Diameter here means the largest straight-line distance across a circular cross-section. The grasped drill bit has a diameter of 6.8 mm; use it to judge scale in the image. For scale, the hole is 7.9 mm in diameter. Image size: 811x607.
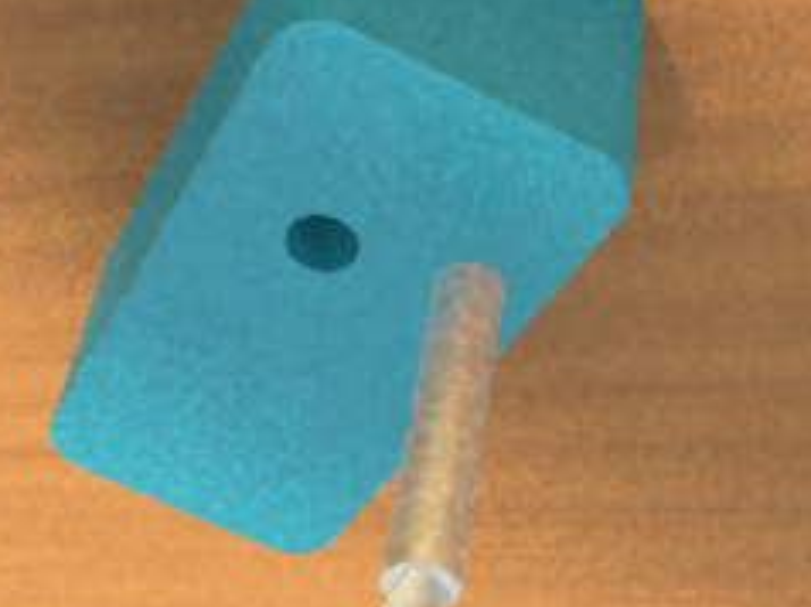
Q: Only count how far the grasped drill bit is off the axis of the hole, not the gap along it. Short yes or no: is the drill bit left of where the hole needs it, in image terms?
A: No
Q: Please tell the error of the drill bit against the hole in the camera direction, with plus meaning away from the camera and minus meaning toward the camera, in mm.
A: -6.1 mm
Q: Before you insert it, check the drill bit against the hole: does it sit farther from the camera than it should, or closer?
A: Closer
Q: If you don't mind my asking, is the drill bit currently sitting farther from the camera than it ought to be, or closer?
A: closer
